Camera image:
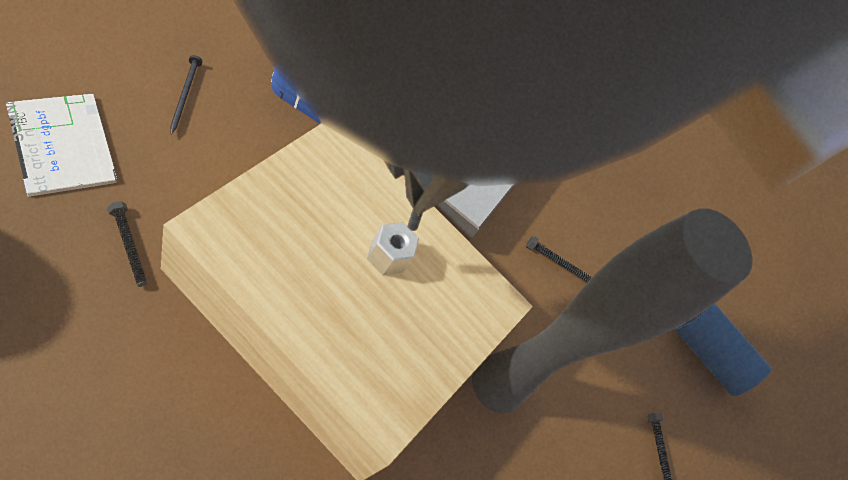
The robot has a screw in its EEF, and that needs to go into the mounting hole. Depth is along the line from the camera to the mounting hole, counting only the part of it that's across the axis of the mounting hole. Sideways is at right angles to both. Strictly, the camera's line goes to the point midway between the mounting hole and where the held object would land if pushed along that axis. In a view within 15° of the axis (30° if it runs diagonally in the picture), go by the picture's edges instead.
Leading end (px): (412, 227)
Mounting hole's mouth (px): (398, 240)
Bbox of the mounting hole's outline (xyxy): [391, 233, 406, 247]
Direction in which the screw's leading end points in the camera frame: [-0.23, 0.63, 0.74]
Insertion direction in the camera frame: [-0.34, 0.44, 0.83]
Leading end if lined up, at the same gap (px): (406, 229)
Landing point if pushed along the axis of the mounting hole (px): (404, 238)
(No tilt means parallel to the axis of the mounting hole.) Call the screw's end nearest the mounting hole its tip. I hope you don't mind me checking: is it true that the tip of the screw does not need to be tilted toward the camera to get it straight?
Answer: Yes
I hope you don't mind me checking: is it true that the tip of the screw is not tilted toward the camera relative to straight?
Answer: No
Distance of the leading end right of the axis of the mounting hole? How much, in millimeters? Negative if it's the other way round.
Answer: 1.0
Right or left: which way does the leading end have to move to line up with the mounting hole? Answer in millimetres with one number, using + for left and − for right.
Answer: 1.0
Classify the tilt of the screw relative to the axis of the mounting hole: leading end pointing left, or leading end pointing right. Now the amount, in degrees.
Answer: Right, 11.4 degrees
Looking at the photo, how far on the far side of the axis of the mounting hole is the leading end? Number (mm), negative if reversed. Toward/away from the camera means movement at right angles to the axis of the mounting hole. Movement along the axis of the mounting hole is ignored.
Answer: 1.6
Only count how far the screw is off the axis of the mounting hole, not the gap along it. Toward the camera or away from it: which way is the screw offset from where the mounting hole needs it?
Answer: Away
